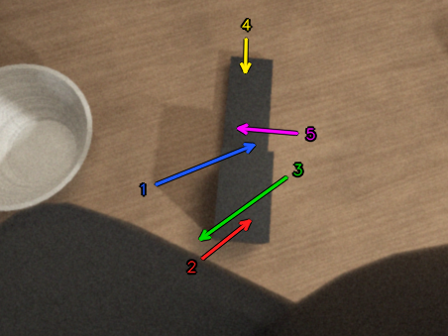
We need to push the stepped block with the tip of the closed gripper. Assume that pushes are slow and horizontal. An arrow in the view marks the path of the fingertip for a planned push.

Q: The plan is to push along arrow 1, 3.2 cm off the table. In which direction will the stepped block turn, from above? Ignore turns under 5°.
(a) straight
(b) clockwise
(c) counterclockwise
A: b
